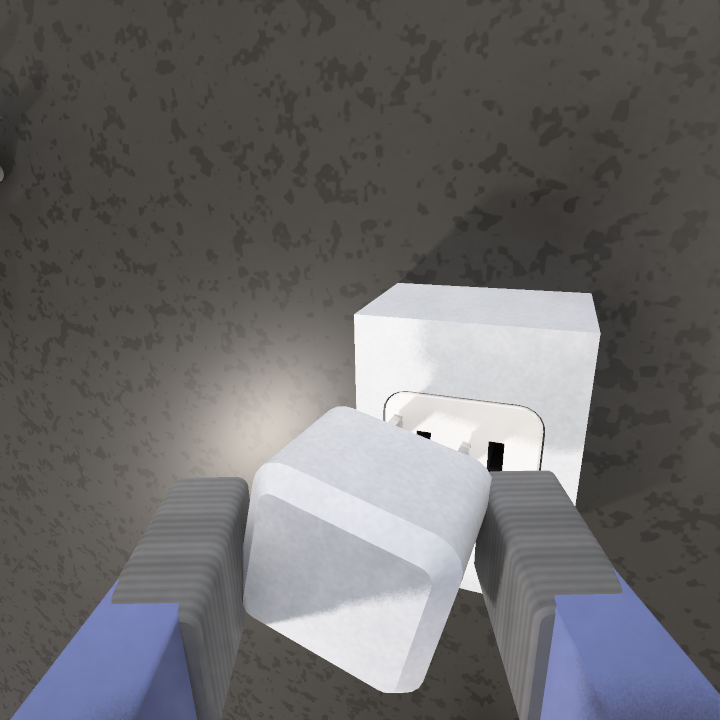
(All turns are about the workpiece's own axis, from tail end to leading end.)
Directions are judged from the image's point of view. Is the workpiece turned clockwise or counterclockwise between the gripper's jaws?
clockwise

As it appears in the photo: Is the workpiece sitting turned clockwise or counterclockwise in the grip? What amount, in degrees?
14° clockwise

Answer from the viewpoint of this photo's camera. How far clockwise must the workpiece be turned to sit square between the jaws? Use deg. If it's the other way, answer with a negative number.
-14

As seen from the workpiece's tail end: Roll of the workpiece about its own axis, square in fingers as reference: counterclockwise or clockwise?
clockwise
